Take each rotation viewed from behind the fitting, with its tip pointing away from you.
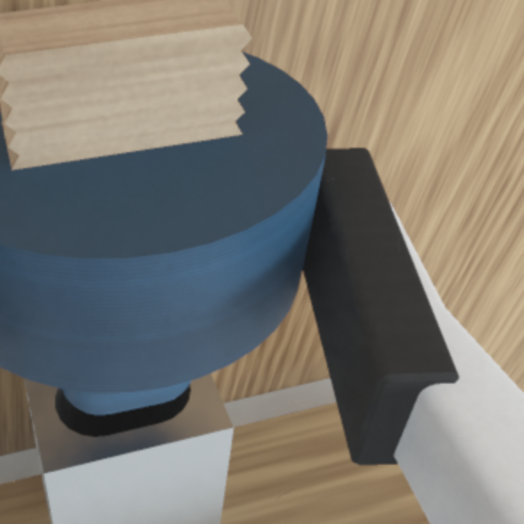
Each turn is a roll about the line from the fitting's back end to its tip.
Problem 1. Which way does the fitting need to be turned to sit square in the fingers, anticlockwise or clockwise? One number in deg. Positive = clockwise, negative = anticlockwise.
+12
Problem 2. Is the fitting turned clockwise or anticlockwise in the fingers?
Anticlockwise
